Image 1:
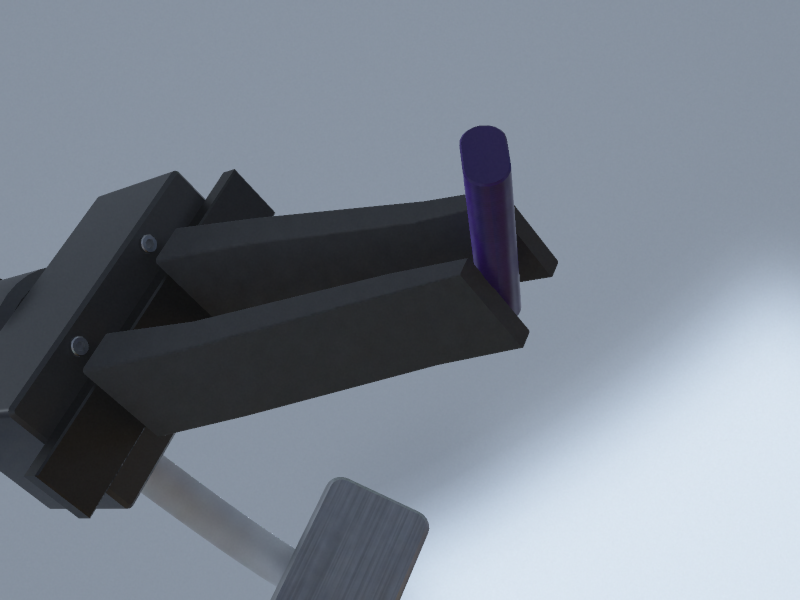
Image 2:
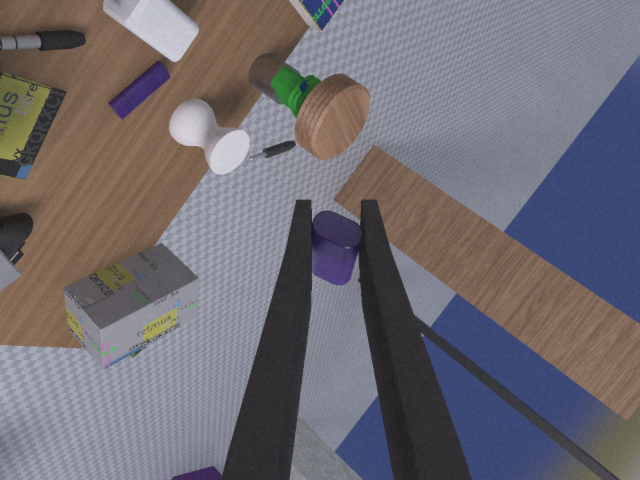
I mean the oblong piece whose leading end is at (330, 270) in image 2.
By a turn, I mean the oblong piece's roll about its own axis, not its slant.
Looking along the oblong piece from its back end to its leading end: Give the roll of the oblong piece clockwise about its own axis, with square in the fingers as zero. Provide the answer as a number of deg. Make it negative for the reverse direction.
+25.5
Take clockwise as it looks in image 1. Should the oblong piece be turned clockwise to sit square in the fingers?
yes
